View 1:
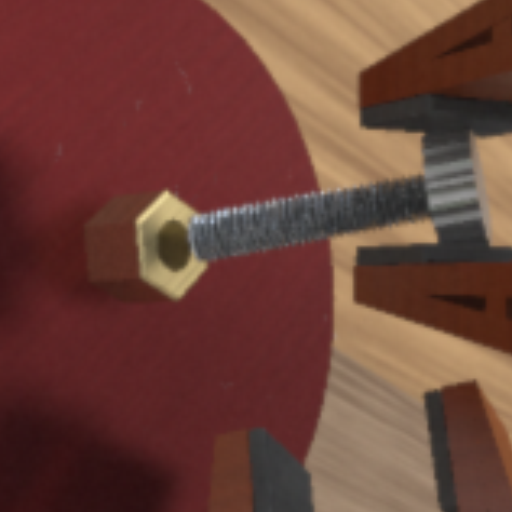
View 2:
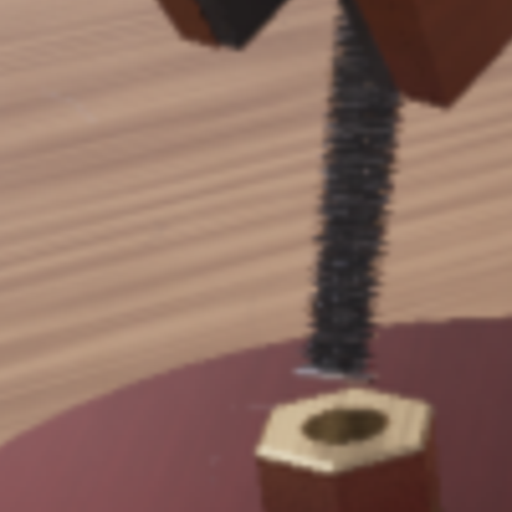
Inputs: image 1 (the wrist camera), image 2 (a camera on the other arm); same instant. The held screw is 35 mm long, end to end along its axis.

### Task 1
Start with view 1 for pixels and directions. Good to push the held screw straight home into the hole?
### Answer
No. Swing the held screw's back end 5.7° toward the bottom of the picture and 25.4° to the near side, pivoting on its leading end. Move the held screw 0.6 mm toward the bottom of the picture. Then push it straight in.
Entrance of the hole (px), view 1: (174, 245)
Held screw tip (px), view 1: (195, 239)
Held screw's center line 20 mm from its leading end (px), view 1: (355, 209)
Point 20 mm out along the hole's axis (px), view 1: (303, 235)
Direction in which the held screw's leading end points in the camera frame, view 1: [-0.95, 0.16, 0.26]
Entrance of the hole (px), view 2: (345, 425)
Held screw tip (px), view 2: (335, 379)
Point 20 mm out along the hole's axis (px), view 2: (318, 158)
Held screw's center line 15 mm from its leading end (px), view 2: (358, 168)
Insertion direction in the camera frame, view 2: [0.08, 0.91, 0.41]
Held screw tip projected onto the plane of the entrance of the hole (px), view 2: (339, 423)
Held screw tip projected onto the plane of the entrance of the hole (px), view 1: (174, 241)
